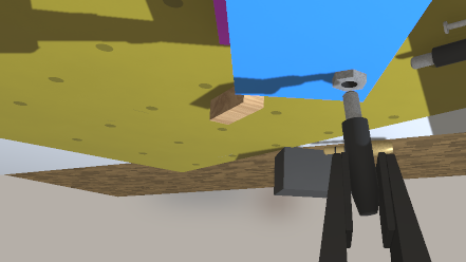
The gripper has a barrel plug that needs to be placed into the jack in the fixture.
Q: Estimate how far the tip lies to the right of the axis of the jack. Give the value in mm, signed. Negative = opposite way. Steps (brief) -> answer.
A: Tip at [350, 93], jack at [349, 84]
Gap along the axis ≈ 4.8 mm
Pushed straight in, it lands at [349, 80]
Its miss has a component of 0.7 px to the right
Scale that way ≈ 2.87 px/mm
Offset = 0.7 / 2.87 = 0.2 mm
Final answer: 0.2
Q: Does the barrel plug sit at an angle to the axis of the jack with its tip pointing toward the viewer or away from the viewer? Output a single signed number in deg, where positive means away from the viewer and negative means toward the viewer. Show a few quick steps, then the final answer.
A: Tip at [350, 93]
30 mm back along its center line: [362, 176]
If it were straight, that would be at [351, 179]
The difference has a component of 1.3 px toward the viewer
At about 0.61 px/mm, that's 1.3 / 0.61 = 2.1 mm
Its tail end leans asin(2.1 / 30) = 4° that way, so its tip points away from the viewer
Final answer: 4
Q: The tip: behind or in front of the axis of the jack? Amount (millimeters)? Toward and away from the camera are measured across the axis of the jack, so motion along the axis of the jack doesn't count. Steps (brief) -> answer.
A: Tip at [350, 93], jack at [349, 84]
Gap along the axis ≈ 4.8 mm
Pushed straight in, it lands at [349, 80]
Its miss has a component of 4.2 px toward the viewer
Scale that way ≈ 1.18 px/mm
Offset = 4.2 / 1.18 = 3.6 mm
Final answer: In front, 3.6 mm
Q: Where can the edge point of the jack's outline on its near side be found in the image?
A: [349, 81]
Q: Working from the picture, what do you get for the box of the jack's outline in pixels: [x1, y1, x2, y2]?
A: [340, 81, 357, 87]
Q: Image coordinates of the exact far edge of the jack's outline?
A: [349, 87]
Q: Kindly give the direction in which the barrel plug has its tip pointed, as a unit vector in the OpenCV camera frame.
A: [-0.12, -0.95, 0.30]
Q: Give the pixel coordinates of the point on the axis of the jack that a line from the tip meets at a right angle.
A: [349, 97]
